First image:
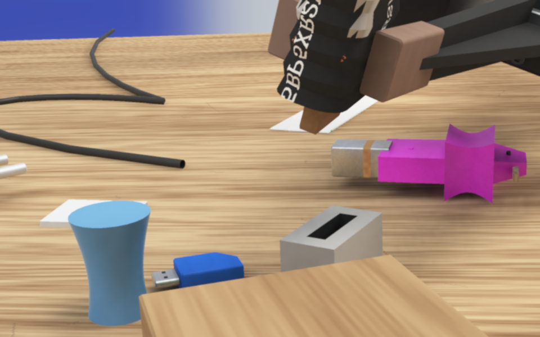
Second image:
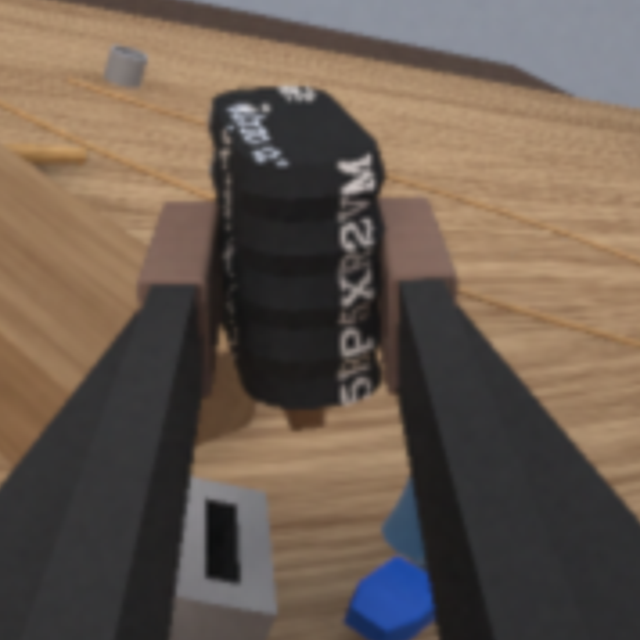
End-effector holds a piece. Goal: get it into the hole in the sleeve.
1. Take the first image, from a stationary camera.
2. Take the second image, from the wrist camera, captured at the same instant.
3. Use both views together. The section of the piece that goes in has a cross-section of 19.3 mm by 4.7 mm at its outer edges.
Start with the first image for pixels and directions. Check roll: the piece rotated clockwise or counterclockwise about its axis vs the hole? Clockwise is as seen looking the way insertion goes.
counterclockwise
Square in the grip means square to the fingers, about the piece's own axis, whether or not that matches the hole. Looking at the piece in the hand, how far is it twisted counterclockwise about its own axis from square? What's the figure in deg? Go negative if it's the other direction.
+12
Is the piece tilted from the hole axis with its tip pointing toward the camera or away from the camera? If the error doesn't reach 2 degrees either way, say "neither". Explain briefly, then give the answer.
If it were straight, the piece would be seen about 77° from end-on
It's seen about 69° from end-on
Its top leans 77 - 69 = 8° toward the camera, so its tip points away from the camera
=> away
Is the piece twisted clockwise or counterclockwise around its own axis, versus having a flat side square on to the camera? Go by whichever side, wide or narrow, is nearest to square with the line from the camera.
clockwise
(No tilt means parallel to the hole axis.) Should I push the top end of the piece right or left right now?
Left
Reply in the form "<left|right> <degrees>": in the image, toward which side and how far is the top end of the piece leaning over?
right 15
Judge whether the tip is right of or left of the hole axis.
left
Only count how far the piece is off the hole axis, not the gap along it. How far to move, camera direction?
1.2 mm toward the camera.
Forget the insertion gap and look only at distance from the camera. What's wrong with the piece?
Too far from the camera.
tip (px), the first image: (320, 122)
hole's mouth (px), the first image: (332, 225)
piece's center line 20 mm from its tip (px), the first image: (339, 50)
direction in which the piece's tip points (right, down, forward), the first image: [-0.22, 0.88, 0.42]
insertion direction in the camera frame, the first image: [0.04, 0.96, 0.28]
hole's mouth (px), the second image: (221, 539)
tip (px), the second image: (293, 395)
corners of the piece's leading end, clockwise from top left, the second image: (266, 367), (295, 363), (323, 427), (291, 431)
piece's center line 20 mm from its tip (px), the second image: (291, 270)
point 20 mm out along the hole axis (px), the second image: (256, 440)
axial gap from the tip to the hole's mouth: 28.7 mm
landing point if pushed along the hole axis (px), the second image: (240, 542)
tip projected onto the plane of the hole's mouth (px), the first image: (322, 224)
